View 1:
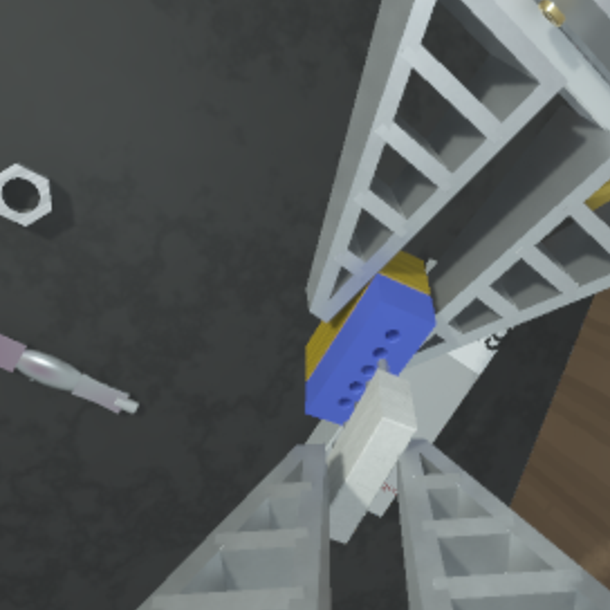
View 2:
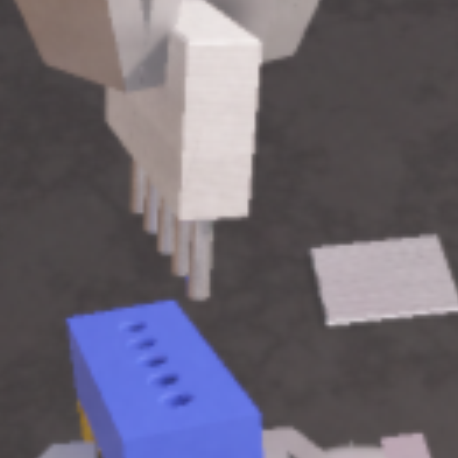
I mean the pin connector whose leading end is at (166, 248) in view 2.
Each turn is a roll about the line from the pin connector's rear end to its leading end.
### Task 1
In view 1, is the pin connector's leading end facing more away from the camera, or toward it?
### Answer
Away

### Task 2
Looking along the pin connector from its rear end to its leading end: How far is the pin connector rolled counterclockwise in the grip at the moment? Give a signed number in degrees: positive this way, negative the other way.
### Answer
-28
